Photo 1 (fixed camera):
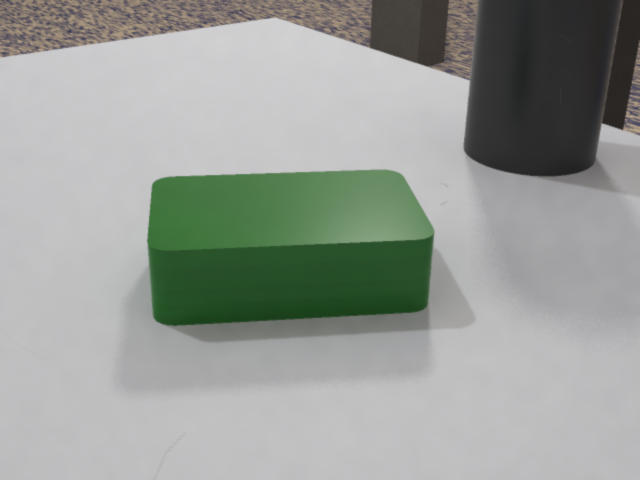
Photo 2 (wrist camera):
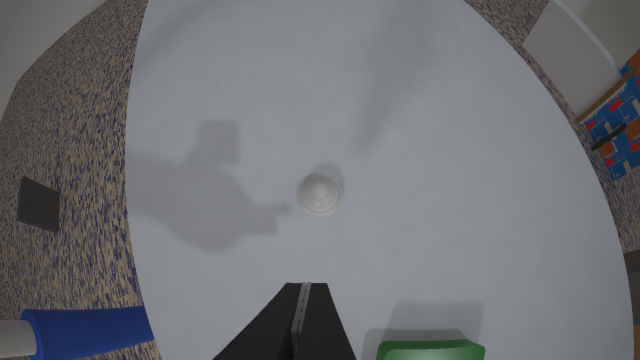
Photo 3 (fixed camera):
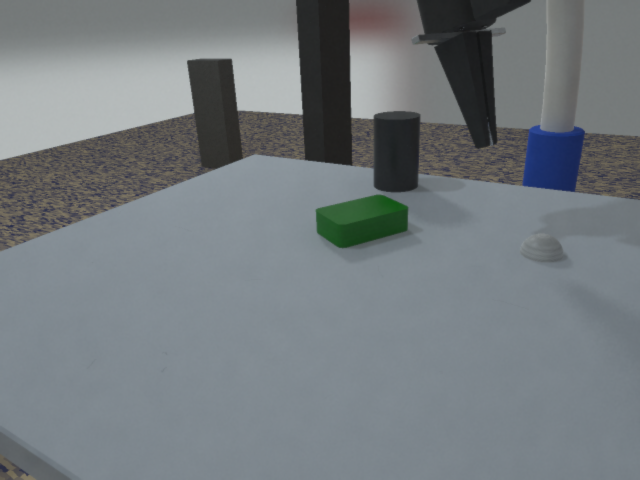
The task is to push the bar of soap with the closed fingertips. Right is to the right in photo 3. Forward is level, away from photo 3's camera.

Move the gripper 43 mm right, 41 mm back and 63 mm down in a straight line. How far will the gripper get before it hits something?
All the way
